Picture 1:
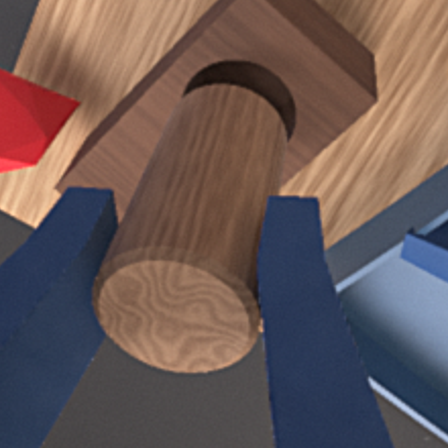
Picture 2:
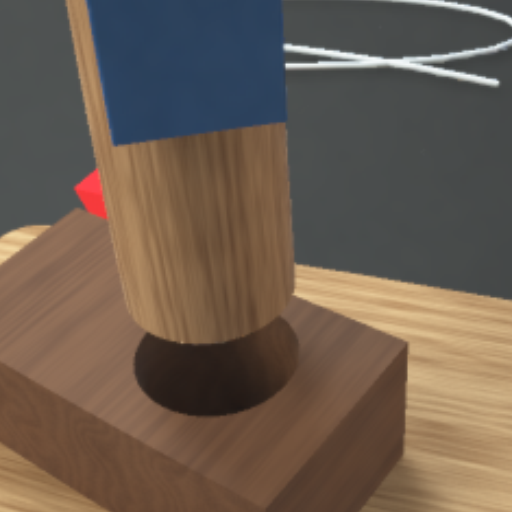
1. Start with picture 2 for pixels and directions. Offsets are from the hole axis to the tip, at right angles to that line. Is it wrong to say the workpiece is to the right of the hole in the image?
No
